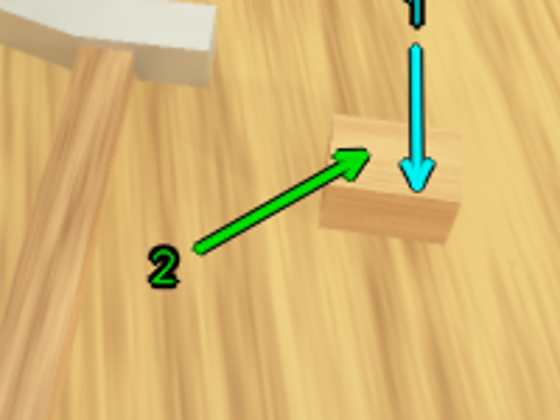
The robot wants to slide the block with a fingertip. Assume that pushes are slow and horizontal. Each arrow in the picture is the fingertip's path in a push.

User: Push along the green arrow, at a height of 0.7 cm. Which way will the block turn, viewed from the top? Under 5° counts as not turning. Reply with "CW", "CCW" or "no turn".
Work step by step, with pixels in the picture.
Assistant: The push goes from [199, 249] to [363, 155].
In the picture, it goes mostly right.
The center of mass is at [389, 179]. Projected to the push's height, it's at [386, 189].
The push's line passes above the center of mass.
Pushing right, above the center of mass, turns it clockwise.
Answer: CW
